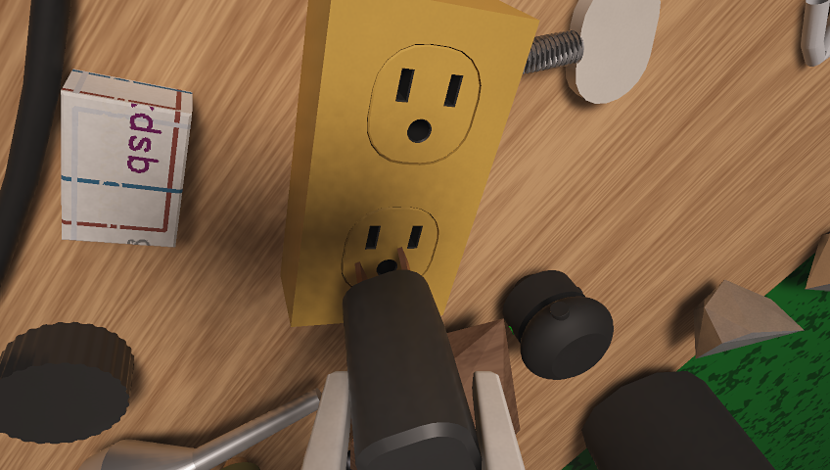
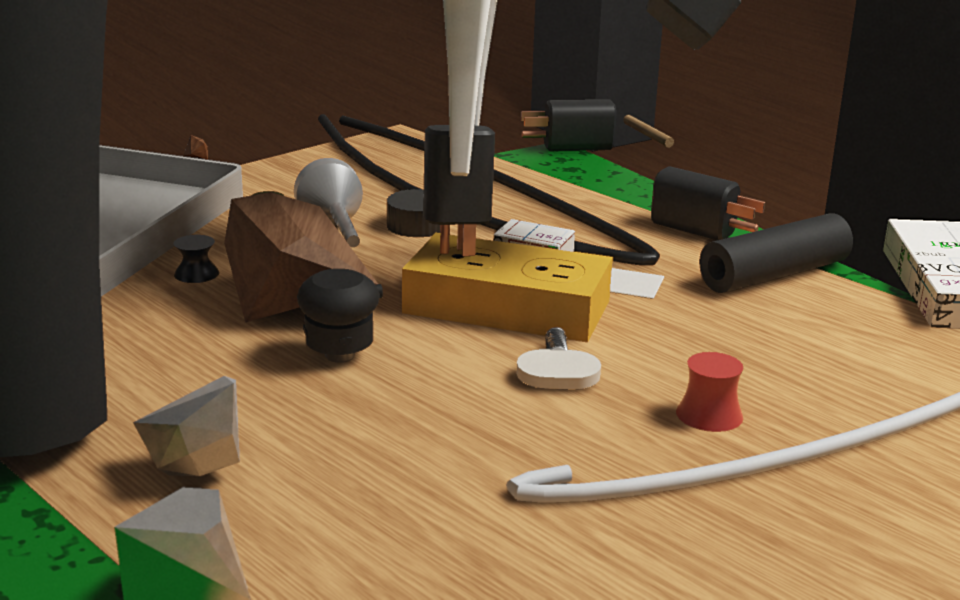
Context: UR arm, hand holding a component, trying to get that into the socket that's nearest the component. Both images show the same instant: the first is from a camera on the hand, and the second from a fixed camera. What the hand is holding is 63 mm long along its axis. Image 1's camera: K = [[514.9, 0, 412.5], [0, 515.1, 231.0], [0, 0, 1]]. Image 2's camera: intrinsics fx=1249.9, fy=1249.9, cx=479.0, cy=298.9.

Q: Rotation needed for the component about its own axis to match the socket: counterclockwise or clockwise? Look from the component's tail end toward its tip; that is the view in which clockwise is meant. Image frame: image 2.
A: clockwise

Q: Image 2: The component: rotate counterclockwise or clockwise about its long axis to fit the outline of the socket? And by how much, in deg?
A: 29.9 degrees clockwise

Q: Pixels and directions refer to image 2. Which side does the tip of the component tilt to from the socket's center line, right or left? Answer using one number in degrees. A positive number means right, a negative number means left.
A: -0.9

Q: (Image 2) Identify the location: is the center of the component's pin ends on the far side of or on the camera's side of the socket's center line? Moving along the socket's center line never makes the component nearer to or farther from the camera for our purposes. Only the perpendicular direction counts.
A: far side

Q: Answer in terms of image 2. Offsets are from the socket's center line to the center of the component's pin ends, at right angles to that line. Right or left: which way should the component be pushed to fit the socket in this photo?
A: It should be pushed to the right.

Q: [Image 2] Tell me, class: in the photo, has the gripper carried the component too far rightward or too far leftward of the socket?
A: It has carried it too far leftward.

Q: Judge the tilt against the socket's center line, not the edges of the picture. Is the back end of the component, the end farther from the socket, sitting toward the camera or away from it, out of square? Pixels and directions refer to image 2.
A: Away from it

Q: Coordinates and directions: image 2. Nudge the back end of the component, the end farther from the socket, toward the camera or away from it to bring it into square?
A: Toward the camera

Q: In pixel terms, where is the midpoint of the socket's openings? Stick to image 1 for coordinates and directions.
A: (390, 252)

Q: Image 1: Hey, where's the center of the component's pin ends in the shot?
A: (387, 274)

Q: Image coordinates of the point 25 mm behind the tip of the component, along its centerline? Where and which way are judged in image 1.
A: (400, 338)

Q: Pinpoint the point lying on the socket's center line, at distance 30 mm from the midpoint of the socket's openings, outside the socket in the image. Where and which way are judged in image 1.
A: (426, 325)

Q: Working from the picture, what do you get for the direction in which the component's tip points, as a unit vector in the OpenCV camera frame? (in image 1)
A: [-0.17, -0.58, 0.79]

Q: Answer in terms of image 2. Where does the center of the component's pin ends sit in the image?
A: (455, 253)

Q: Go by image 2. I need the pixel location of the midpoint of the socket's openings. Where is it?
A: (469, 257)

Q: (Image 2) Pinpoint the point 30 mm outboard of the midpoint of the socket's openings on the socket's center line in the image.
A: (470, 201)

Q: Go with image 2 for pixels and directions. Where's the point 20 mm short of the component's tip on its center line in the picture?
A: (457, 214)

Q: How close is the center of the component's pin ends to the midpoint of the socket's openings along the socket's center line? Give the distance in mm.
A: 1.5 mm

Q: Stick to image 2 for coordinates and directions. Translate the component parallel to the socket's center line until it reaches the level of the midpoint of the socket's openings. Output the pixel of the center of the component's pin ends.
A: (455, 255)

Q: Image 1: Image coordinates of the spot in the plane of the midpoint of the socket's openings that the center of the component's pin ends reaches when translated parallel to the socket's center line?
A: (385, 271)
